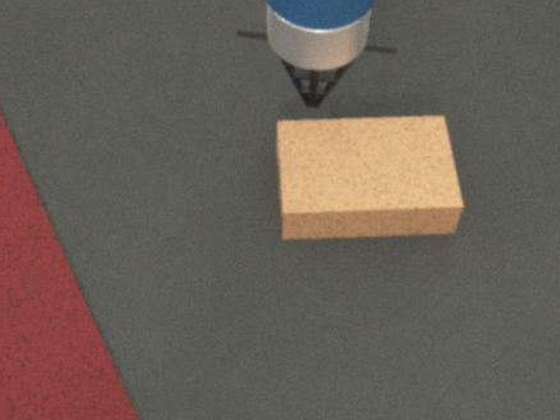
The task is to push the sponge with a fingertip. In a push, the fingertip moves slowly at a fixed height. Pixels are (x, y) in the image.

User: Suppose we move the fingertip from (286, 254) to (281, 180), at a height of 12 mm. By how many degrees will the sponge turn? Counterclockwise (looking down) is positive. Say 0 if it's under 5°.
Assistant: -25
